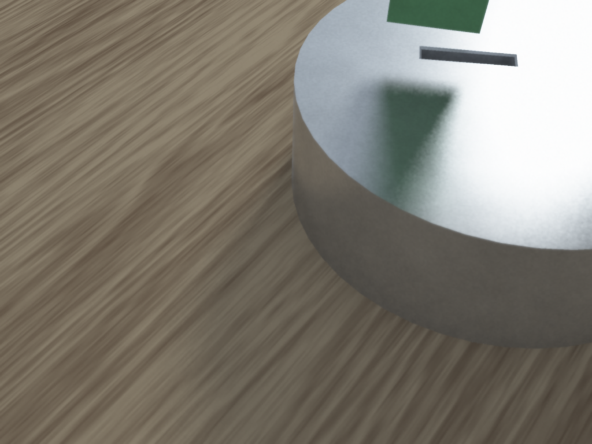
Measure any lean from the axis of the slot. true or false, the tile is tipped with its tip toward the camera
false

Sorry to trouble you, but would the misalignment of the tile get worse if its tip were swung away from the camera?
Yes

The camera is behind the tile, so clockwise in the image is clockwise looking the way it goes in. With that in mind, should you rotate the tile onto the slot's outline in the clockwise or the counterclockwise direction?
Rotate it in the counterclockwise direction.

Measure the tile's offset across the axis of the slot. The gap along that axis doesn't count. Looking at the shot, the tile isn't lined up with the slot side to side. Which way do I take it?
Right

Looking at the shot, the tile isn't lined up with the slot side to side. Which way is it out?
Left

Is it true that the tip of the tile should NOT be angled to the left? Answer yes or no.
yes
